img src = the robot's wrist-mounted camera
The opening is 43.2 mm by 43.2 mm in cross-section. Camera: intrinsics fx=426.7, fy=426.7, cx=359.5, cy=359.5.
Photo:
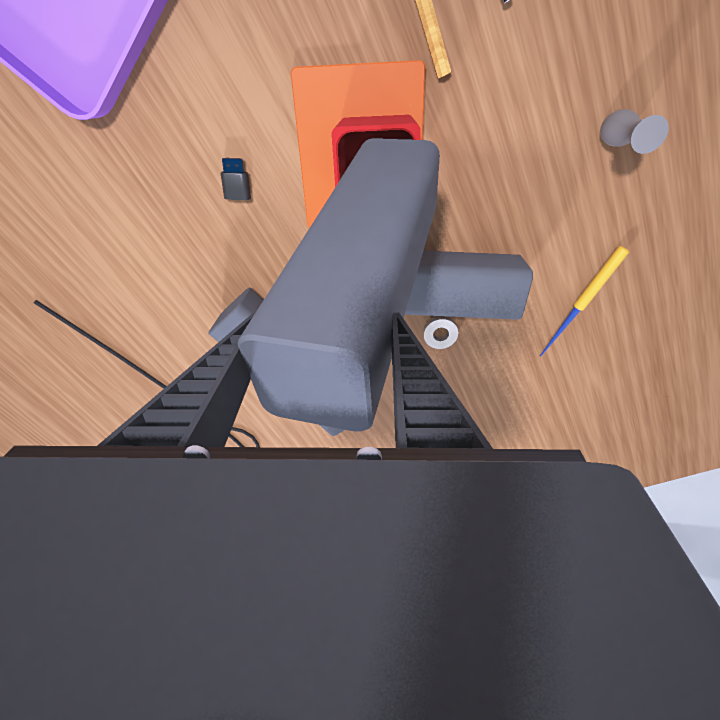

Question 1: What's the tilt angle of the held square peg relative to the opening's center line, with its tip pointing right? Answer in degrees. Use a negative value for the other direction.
+13
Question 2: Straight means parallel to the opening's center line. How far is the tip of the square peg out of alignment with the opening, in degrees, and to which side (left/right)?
13 degrees, right
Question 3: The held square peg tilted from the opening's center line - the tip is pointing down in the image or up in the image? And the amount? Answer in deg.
up, 14°
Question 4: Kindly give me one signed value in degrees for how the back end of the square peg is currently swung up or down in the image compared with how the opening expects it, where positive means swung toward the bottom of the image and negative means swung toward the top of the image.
+14°
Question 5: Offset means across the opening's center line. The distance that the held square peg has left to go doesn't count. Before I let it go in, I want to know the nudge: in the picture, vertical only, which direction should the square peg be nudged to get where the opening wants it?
Down
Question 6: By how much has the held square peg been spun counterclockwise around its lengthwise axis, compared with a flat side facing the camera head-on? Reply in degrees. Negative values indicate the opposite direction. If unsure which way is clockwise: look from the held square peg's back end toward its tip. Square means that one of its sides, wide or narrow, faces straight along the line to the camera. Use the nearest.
+23
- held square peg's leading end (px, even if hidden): [399, 178]
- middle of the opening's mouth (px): [376, 173]
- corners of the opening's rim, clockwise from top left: [336, 132], [415, 129], [413, 210], [341, 213]
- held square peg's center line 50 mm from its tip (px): [378, 228]
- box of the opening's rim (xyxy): [336, 129, 415, 213]
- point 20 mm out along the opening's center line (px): [376, 180]
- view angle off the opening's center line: 10°
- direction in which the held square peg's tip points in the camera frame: [0.26, -0.72, 0.64]
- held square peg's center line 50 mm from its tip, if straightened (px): [404, 202]
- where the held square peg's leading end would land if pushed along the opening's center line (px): [398, 171]
